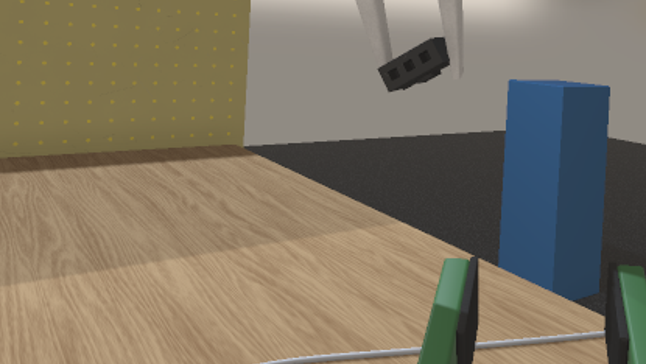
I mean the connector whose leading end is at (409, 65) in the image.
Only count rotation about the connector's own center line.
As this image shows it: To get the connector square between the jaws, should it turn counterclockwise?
No

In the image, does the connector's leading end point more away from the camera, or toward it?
Toward

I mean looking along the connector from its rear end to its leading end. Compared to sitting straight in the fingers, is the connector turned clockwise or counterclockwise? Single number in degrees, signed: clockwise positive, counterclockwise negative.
19

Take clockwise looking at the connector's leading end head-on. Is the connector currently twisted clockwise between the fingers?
No
